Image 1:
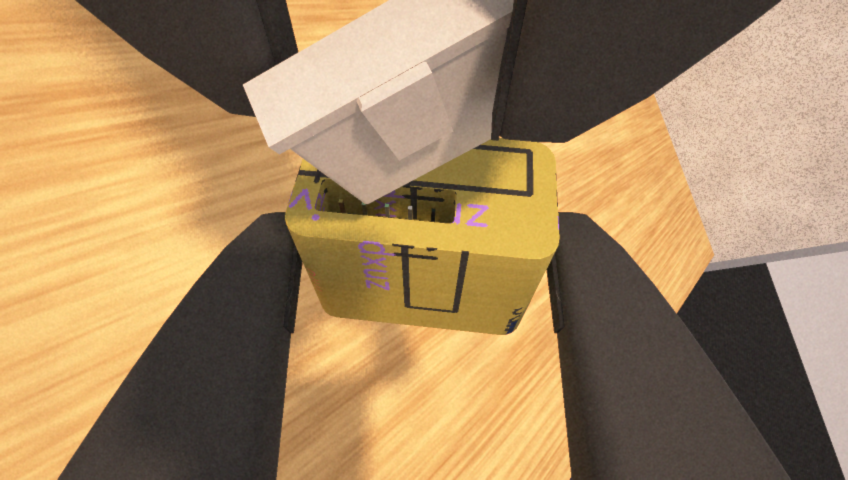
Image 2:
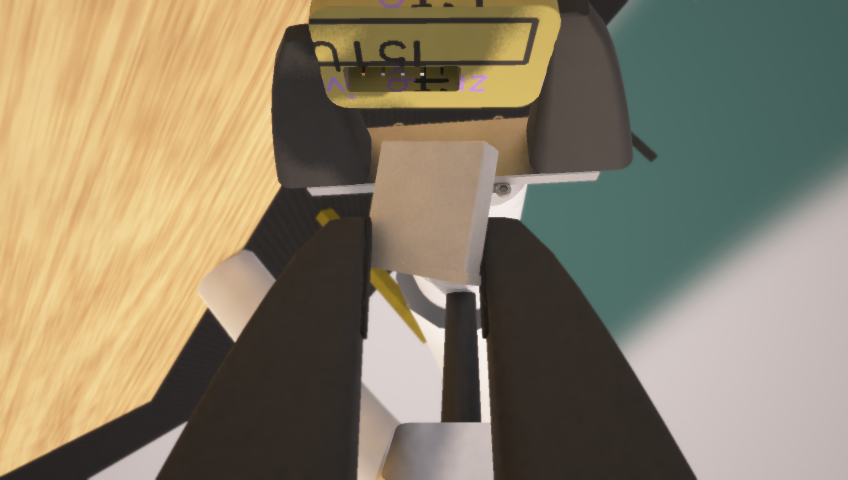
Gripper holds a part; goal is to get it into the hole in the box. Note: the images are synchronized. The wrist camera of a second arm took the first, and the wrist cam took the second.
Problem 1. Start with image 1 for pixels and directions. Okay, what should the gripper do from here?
Tilt the part's rear end 13° right and 22° to the far side, pivoting on its leading end. Twist it 30° clockwise, as seen from its rear end. Move the part 7 mm left and 3 mm to the far side. Then guide it straight in.
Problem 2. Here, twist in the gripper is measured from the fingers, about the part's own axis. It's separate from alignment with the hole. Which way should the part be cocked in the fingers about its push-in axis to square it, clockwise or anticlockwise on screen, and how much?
clockwise, 32°
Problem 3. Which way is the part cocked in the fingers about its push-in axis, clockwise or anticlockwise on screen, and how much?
anticlockwise, 32°
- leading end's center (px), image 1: (428, 148)
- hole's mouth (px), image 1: (386, 200)
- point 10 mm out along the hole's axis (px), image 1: (382, 162)
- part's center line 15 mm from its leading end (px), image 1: (403, 102)
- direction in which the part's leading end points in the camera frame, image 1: [0.20, 0.16, 0.97]
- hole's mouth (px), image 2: (402, 79)
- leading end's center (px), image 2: (438, 145)
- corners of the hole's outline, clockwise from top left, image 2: (342, 66), (461, 66), (459, 91), (347, 92)
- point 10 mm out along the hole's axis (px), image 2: (401, 116)
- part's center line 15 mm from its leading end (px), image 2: (426, 218)
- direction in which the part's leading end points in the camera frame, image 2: [0.16, -0.99, 0.04]
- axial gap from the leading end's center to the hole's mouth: 16 mm
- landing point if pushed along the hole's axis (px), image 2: (436, 84)
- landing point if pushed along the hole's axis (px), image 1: (426, 211)
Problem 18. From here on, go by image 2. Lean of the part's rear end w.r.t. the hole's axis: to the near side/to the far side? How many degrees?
23° to the far side
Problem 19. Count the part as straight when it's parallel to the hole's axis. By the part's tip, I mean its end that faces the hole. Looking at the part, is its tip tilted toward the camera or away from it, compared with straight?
toward
